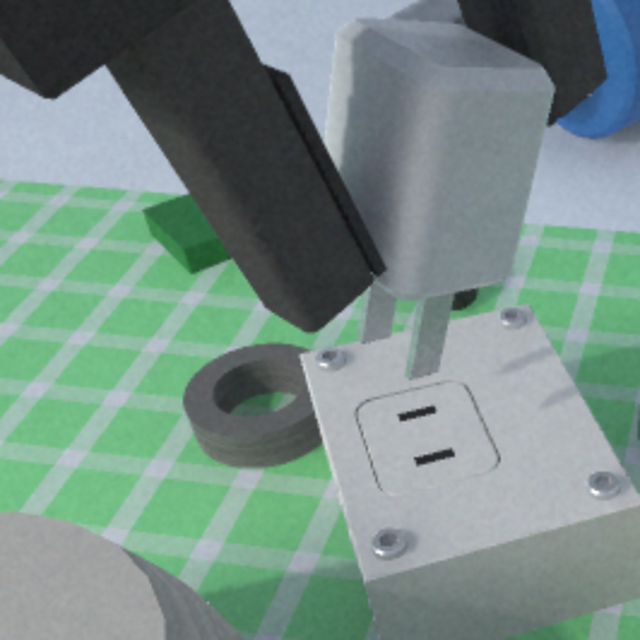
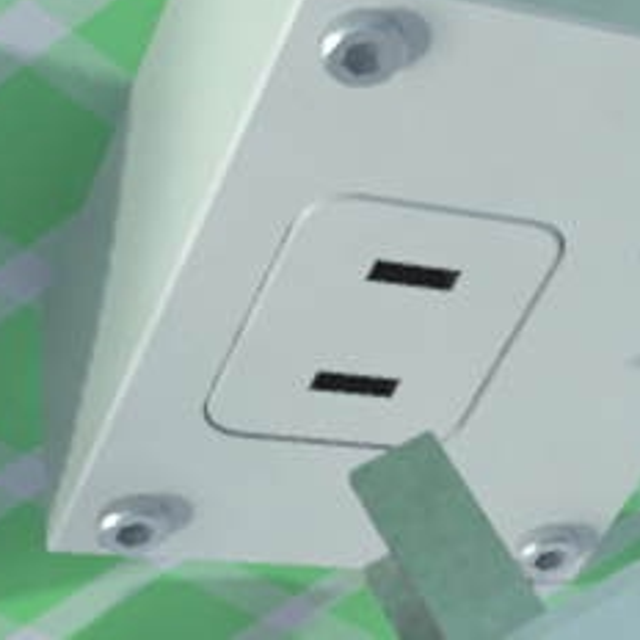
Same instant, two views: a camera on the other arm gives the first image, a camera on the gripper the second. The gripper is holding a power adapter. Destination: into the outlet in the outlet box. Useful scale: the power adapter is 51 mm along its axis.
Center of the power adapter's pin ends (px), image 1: [397, 357]
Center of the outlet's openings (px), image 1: [425, 434]
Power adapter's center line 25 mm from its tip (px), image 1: [420, 219]
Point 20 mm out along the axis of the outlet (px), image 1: [411, 347]
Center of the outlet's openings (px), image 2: [383, 331]
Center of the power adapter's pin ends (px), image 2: [395, 503]
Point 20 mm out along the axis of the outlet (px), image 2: [426, 547]
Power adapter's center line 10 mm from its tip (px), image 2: [463, 615]
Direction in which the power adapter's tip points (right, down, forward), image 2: [-0.54, -0.59, 0.60]
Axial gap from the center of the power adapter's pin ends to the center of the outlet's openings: 18 mm
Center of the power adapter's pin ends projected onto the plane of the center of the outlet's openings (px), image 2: [359, 315]
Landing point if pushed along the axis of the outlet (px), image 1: [410, 433]
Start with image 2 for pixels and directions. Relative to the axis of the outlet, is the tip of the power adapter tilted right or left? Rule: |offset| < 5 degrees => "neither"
Left
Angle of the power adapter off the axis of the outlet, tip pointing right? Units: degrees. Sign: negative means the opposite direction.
-18
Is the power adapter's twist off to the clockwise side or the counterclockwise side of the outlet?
counterclockwise
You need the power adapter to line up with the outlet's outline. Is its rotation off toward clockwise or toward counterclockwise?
It's off toward counterclockwise.
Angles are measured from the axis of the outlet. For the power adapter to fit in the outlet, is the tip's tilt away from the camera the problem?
No
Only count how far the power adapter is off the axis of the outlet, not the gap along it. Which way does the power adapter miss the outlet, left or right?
left
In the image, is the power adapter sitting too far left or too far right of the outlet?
Left
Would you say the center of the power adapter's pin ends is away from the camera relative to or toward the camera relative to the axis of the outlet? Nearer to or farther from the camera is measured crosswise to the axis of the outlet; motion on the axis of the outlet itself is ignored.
Toward
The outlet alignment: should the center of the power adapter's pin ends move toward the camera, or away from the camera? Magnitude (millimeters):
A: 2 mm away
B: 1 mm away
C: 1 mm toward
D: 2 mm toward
A
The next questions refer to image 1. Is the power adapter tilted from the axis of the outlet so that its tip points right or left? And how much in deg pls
17 degrees left
